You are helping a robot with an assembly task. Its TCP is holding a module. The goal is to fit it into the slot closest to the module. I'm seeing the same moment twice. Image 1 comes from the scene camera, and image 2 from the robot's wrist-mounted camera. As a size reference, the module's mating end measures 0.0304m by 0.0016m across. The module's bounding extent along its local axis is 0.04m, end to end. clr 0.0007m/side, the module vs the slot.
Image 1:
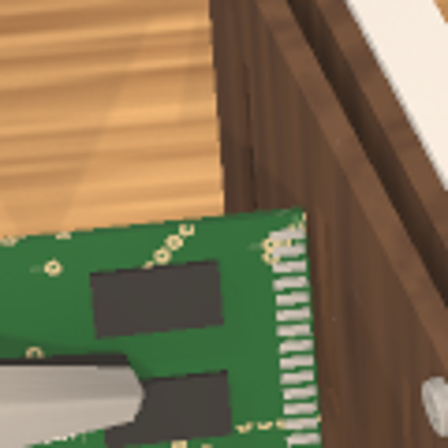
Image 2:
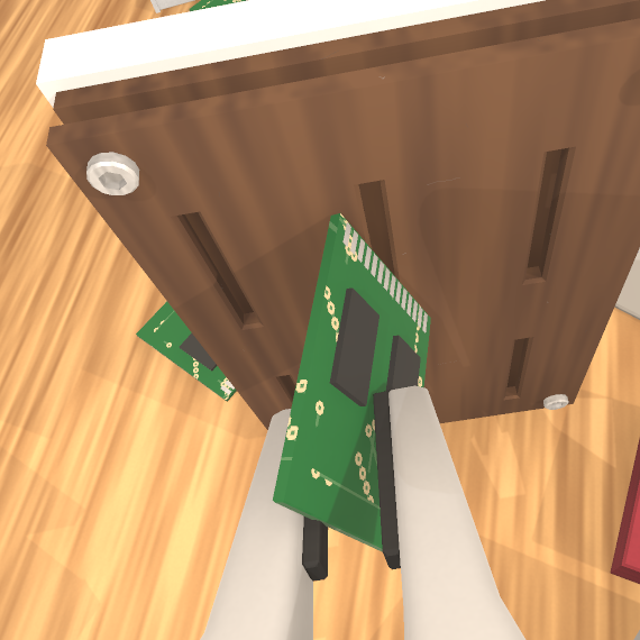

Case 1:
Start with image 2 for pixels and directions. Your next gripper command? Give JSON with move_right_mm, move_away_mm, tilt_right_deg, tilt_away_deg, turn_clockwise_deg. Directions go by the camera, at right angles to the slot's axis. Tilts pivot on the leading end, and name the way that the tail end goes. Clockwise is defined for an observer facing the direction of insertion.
{"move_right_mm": -0.3, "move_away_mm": -2.4, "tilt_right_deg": 14, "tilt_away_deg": 1, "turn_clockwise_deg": 22}
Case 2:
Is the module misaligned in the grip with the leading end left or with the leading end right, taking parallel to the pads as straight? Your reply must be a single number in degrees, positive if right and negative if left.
+14.1
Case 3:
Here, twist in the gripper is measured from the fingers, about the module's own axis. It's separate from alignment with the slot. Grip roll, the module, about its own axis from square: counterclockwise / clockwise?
Counterclockwise
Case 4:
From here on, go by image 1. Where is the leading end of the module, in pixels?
(313, 331)
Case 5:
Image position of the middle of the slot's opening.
(327, 310)
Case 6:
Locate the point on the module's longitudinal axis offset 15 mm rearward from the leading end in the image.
(179, 345)
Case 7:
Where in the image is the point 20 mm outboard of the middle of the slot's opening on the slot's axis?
(158, 365)
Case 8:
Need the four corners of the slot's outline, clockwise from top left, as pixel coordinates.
(318, 209), (327, 228), (337, 408), (327, 389)
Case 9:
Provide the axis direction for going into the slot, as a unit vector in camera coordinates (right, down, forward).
[0.92, -0.30, 0.26]
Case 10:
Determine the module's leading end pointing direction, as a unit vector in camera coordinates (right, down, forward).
[0.99, -0.10, 0.13]
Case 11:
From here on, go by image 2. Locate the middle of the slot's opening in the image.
(381, 253)
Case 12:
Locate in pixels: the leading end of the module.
(386, 271)
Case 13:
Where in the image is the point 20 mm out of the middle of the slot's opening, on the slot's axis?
(399, 368)
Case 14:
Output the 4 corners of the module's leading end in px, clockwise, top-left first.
(331, 214), (340, 211), (431, 317), (422, 318)
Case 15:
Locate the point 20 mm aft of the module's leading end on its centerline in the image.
(369, 387)
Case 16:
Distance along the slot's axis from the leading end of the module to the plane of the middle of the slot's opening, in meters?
0.002 m
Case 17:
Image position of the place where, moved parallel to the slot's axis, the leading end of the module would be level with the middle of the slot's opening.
(384, 261)
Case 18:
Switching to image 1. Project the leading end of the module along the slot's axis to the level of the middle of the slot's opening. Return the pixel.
(329, 326)
